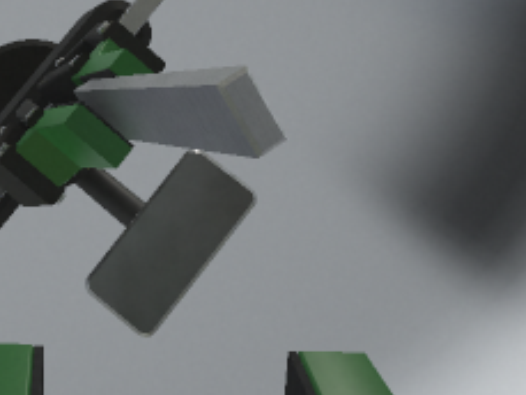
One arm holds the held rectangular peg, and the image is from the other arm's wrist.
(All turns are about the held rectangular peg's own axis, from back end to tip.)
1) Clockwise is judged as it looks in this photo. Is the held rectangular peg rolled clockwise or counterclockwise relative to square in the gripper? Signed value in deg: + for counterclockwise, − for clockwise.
-18

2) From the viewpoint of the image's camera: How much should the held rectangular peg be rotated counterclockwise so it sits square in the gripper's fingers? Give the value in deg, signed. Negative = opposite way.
+18

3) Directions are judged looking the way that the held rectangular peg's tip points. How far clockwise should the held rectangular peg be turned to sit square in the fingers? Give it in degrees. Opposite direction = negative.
+18

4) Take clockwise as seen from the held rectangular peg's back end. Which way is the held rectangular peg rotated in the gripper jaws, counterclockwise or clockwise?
counterclockwise
